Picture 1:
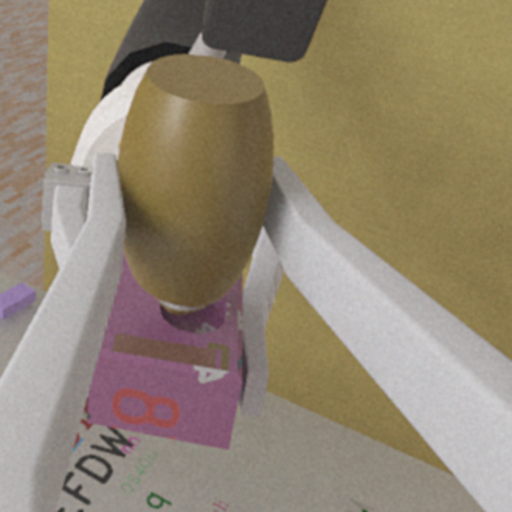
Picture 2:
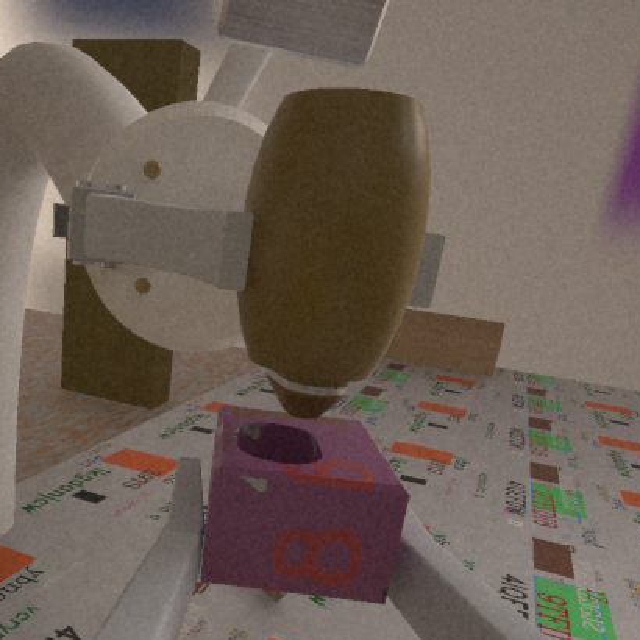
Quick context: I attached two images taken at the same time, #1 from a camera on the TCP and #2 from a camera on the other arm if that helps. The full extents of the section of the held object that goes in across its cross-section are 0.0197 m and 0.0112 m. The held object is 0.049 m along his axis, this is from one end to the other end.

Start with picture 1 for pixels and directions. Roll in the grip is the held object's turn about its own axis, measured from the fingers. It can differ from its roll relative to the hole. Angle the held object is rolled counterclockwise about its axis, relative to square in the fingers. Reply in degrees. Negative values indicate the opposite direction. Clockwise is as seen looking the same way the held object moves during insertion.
0
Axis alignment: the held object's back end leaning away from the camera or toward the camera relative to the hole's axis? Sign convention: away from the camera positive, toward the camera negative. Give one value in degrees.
0
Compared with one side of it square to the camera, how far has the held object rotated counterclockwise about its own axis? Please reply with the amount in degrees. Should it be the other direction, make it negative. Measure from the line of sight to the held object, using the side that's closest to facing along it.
13
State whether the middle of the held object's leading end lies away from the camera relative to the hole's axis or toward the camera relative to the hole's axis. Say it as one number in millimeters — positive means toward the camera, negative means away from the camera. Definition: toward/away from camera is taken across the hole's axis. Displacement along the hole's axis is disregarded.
6.7
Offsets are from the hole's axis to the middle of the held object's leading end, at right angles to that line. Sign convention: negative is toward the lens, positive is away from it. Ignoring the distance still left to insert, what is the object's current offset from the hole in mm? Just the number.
-6.7
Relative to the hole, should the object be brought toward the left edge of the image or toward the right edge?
It should be brought toward the right edge.
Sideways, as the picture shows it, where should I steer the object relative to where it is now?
Further right
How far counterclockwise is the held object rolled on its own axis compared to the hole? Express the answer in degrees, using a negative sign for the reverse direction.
14
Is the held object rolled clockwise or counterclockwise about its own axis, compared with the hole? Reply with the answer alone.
counterclockwise
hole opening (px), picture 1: (194, 298)
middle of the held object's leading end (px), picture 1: (176, 300)
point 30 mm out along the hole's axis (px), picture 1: (211, 177)
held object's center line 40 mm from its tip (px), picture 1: (198, 123)
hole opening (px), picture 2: (278, 441)
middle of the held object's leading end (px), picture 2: (299, 412)
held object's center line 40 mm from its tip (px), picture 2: (339, 166)
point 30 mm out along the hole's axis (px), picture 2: (306, 257)
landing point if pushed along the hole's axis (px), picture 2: (296, 432)
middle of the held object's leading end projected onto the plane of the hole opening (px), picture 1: (174, 315)
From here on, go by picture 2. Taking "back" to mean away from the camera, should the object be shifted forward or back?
forward
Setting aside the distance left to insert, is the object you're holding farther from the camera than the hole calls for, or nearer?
Farther
